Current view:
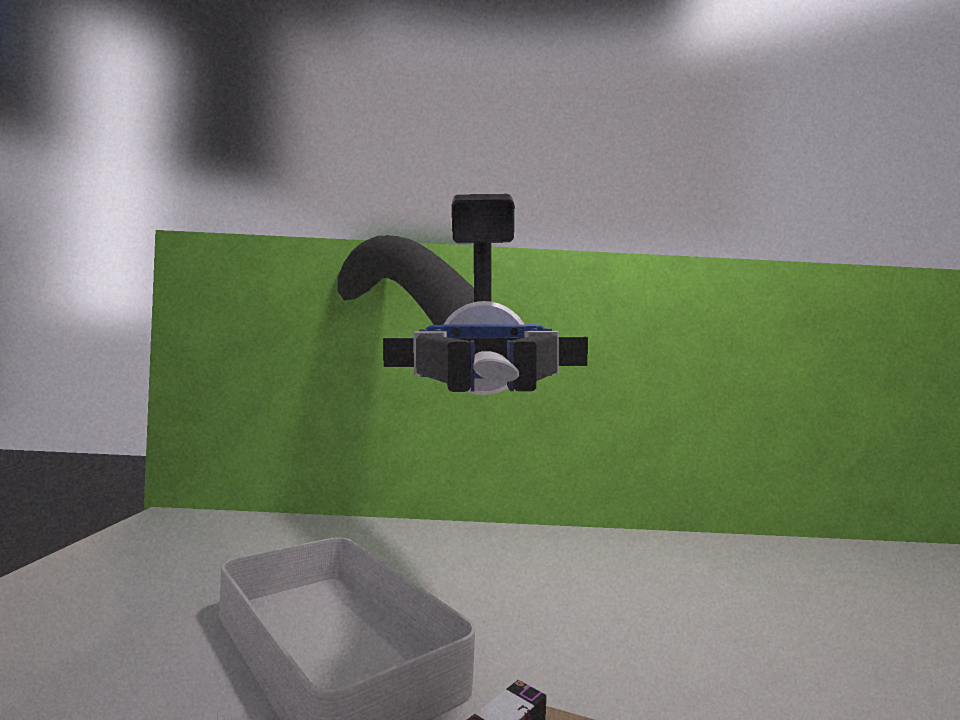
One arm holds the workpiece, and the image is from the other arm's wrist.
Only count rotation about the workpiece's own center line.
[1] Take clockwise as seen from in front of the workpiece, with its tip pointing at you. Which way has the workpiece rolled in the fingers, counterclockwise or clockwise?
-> clockwise
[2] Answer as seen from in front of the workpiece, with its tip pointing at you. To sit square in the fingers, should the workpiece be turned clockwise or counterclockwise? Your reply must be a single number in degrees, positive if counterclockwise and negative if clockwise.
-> 11
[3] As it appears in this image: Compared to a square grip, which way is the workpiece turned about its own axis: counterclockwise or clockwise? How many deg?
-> clockwise, 11 degrees
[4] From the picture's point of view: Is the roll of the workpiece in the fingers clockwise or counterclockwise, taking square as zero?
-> clockwise
